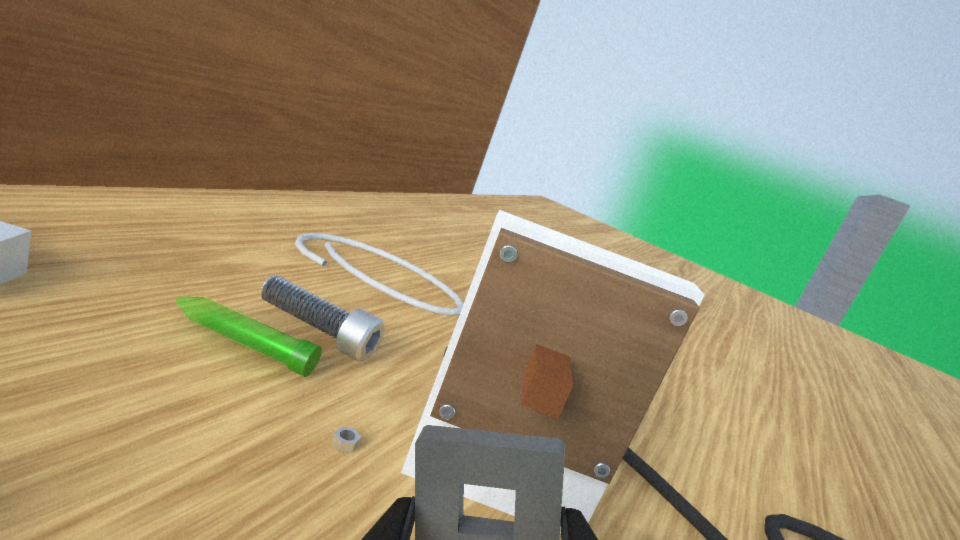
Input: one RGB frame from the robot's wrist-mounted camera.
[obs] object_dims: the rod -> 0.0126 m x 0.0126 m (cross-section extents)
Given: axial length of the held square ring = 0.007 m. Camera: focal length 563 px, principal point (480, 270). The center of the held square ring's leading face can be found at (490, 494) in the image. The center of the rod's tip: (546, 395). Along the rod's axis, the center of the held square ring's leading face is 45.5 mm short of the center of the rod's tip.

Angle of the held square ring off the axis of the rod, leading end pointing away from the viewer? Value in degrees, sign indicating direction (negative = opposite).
3

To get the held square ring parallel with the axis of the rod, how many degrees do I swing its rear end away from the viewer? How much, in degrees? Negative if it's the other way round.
3

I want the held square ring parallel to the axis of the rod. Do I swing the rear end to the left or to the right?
right

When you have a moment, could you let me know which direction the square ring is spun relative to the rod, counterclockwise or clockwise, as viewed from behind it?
Counterclockwise

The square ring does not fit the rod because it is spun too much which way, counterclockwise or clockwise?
counterclockwise

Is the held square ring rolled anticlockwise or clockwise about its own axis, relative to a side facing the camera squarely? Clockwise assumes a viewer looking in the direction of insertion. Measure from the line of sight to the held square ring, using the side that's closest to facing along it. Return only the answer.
anticlockwise

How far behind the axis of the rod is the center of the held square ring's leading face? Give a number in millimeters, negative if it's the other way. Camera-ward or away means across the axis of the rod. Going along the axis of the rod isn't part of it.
4

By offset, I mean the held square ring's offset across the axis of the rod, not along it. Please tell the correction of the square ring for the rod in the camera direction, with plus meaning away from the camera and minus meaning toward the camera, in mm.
-4 mm

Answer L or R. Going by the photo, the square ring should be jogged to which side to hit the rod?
R

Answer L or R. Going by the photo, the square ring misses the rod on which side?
L
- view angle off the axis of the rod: 28°
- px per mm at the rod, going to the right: 3.2
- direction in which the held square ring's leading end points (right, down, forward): [0.16, -0.22, 0.96]
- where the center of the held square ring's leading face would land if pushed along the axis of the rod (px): (503, 401)
